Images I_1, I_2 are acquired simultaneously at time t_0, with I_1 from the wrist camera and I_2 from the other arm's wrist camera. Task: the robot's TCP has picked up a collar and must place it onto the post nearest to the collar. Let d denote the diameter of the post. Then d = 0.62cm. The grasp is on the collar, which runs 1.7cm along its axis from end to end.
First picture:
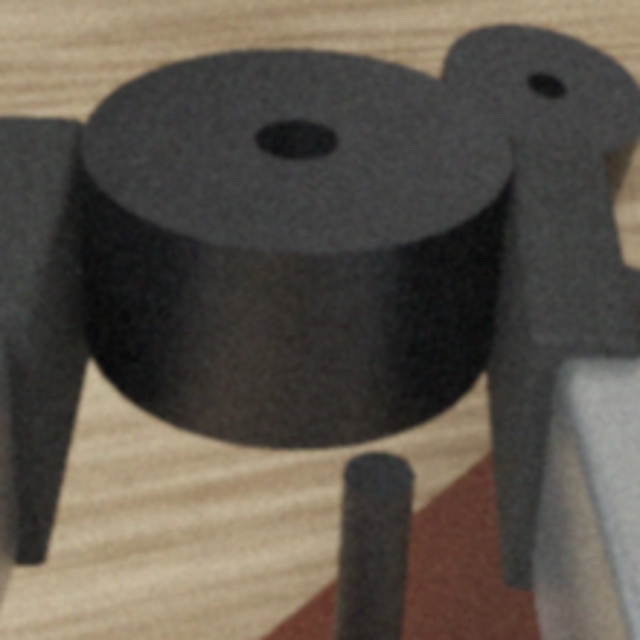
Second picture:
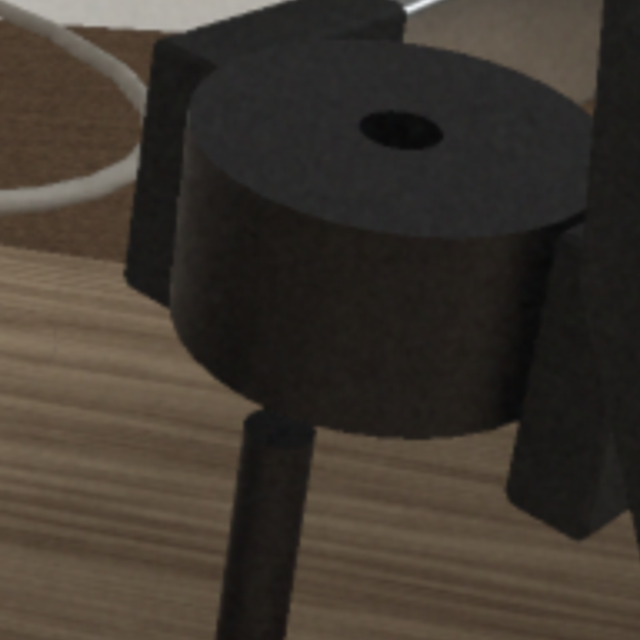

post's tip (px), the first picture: (379, 474)
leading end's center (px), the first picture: (288, 326)
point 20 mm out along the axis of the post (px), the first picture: (393, 278)
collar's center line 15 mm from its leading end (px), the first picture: (295, 166)
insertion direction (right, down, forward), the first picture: [-0.04, 0.88, 0.48]
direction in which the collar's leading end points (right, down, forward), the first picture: [-0.05, 0.89, 0.46]
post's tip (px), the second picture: (279, 427)
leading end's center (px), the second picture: (374, 321)
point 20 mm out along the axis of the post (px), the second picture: (309, 221)
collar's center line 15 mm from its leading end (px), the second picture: (397, 156)
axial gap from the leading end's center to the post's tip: 15 mm
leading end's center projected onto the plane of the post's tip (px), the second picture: (350, 473)
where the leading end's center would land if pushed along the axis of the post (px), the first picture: (283, 466)
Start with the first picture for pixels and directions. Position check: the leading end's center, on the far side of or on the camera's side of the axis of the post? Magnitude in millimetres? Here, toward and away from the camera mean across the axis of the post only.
0 mm
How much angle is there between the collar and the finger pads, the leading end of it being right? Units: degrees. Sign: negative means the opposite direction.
0
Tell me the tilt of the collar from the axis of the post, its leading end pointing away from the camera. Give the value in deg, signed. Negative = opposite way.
-1
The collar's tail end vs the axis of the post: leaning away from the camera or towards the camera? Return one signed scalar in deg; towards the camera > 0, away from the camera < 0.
-1
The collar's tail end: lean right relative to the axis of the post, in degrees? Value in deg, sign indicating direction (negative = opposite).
0
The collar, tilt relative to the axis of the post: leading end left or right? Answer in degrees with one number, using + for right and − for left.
0
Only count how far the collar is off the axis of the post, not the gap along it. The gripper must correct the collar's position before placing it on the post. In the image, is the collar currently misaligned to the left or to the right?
To the left
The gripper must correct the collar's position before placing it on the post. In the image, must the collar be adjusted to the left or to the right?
To the right
